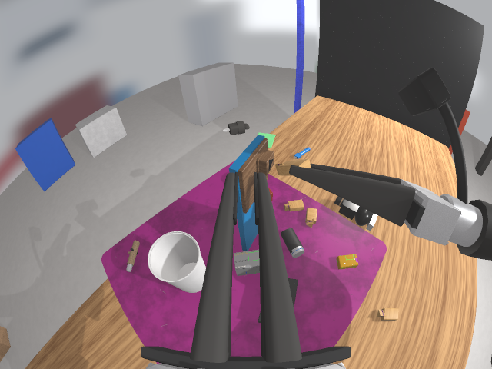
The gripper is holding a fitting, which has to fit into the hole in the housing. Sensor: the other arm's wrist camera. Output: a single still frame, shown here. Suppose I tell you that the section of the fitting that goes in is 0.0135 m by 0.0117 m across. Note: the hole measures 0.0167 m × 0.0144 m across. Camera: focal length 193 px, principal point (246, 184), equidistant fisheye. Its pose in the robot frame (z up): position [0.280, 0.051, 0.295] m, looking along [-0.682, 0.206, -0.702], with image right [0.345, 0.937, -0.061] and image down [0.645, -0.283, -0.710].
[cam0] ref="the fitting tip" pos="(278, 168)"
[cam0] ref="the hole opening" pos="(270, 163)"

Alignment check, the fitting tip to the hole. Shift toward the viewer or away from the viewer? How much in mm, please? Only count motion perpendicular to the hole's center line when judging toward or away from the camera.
Can't tell exactly from this view: somewhere between 10.0 mm toward and 8.0 mm away. A closer look or another angle would help.
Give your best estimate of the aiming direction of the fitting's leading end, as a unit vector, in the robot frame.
[-0.76, -0.40, -0.51]
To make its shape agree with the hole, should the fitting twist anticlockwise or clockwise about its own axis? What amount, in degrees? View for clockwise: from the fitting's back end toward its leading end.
Hard to tell from this view: probably between 19° clockwise and 20° anticlockwise. A closer look or another angle would help.
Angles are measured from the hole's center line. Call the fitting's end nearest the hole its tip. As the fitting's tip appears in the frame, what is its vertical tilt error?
Tip tilted down
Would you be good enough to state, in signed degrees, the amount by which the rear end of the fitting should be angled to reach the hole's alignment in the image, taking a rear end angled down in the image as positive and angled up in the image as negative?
+14°
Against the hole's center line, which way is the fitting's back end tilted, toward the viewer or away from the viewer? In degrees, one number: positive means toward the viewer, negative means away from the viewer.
31
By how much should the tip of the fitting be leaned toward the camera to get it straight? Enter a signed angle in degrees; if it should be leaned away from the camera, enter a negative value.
31°
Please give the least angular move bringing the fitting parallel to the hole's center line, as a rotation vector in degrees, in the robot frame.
[-21, 23, 13]
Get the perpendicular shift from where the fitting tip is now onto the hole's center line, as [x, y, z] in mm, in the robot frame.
[-2.0, 2.1, 1.3]
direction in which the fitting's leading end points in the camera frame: [-0.61, -0.02, 0.79]
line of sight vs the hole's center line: 74°
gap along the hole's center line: 11.0 mm
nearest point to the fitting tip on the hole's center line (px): (279, 166)
